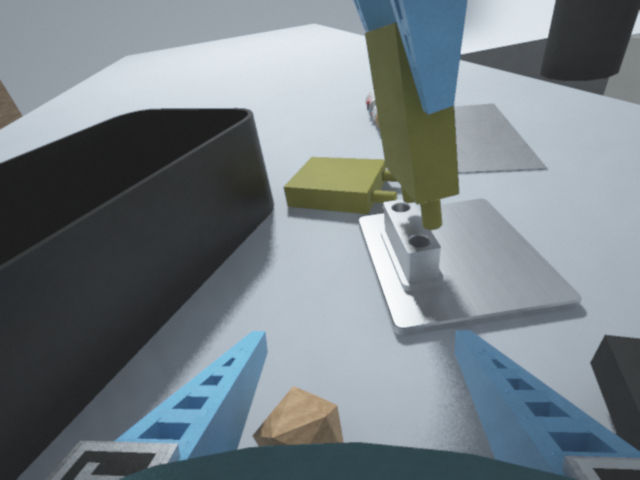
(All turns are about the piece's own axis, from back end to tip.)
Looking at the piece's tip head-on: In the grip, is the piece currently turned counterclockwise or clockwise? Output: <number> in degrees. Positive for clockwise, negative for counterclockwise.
+0.4

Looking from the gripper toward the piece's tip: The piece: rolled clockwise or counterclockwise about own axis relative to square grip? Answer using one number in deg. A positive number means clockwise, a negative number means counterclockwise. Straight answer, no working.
-0.4
